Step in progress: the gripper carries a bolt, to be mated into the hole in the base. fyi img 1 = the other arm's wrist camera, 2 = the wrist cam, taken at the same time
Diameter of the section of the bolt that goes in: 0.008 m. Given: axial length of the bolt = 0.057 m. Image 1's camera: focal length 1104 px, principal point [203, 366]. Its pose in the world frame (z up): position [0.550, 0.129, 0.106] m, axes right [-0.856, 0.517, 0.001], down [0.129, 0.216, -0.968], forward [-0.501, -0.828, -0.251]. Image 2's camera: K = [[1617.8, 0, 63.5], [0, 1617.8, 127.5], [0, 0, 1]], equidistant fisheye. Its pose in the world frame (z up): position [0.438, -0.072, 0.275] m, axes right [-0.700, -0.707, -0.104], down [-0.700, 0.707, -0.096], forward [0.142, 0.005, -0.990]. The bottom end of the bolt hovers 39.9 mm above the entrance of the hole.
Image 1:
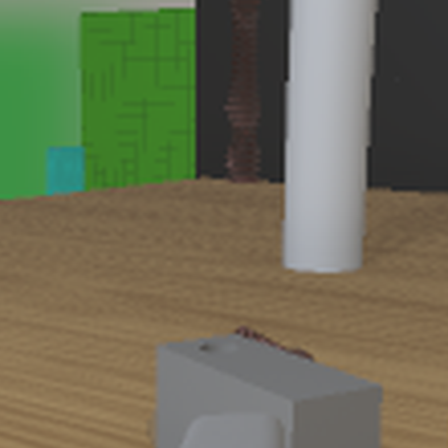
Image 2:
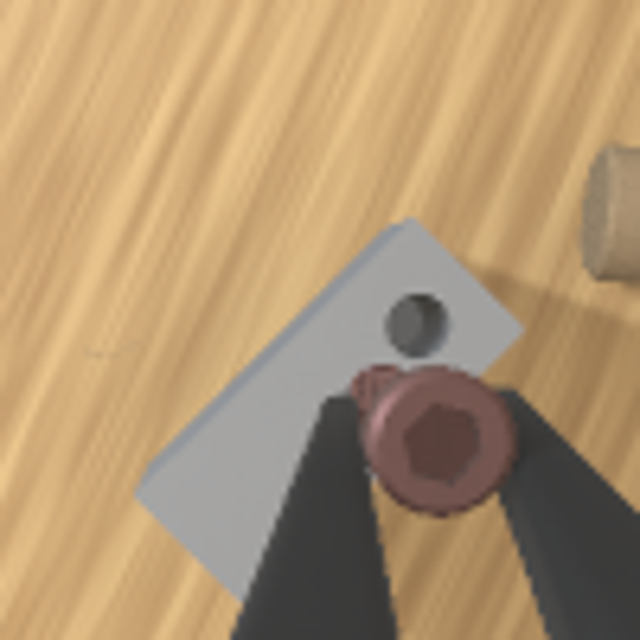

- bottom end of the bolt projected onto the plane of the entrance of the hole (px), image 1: [241, 358]
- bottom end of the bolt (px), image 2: [380, 396]
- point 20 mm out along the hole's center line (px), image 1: [220, 264]
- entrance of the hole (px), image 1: [219, 347]
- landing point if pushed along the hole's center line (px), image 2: [355, 377]
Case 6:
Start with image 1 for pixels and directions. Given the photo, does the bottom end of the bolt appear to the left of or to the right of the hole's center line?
right
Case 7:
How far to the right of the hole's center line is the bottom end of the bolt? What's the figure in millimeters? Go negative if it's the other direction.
+5.0
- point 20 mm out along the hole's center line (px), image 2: [435, 330]
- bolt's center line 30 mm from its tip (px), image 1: [244, 38]
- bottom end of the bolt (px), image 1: [243, 181]
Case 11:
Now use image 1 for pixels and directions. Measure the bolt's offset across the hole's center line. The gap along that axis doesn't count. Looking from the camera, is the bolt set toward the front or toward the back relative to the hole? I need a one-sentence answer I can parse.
It is set toward the front.
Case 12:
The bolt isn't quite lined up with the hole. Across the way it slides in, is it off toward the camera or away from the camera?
toward
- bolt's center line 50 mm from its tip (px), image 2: [432, 436]
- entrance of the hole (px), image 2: [418, 326]
